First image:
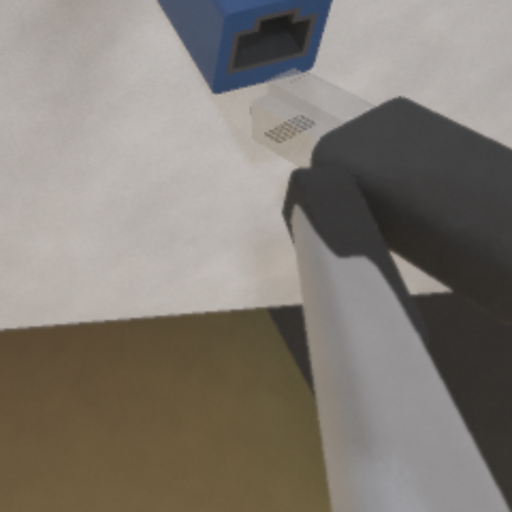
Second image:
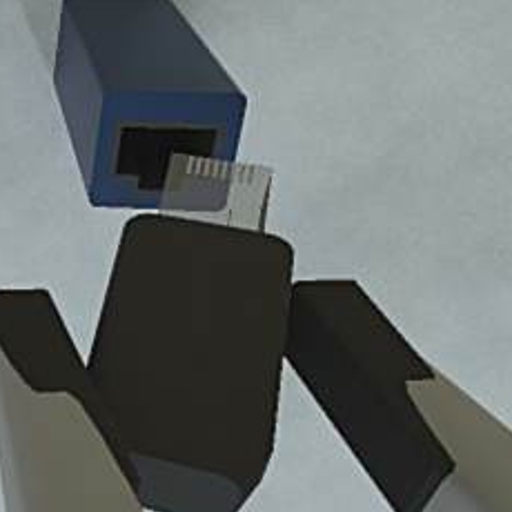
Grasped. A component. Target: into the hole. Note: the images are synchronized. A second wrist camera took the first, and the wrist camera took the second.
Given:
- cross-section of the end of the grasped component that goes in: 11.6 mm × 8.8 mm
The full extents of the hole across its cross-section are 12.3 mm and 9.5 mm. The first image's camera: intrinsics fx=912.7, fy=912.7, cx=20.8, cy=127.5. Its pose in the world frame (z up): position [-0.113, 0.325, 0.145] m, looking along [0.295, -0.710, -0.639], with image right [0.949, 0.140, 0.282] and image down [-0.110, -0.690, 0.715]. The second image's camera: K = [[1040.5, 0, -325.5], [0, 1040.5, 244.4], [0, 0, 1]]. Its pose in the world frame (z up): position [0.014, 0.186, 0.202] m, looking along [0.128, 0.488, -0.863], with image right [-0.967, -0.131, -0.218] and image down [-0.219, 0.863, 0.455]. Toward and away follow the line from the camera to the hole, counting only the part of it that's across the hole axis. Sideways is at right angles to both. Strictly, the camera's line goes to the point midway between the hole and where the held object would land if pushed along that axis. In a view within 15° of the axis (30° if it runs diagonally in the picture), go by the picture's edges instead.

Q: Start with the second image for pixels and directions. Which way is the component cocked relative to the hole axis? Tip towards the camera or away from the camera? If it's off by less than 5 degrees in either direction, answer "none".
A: Towards

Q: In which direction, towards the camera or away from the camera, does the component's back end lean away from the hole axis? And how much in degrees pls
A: Away, 6.1 degrees

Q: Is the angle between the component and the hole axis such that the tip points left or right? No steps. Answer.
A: Right

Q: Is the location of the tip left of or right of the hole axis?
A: Right
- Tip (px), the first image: [279, 104]
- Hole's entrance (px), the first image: [271, 44]
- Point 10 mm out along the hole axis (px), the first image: [301, 87]
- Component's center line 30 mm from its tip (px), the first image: [449, 199]
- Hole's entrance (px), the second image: [165, 152]
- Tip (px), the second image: [216, 178]
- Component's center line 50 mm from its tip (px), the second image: [158, 486]
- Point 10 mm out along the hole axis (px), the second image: [179, 180]
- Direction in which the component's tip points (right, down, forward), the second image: [0.44, -0.66, 0.62]
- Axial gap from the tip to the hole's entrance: 11.4 mm
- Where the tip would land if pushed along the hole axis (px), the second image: [197, 146]
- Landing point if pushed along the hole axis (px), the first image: [246, 54]

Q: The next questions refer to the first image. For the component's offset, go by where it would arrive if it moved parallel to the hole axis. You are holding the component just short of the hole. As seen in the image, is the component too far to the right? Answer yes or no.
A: No
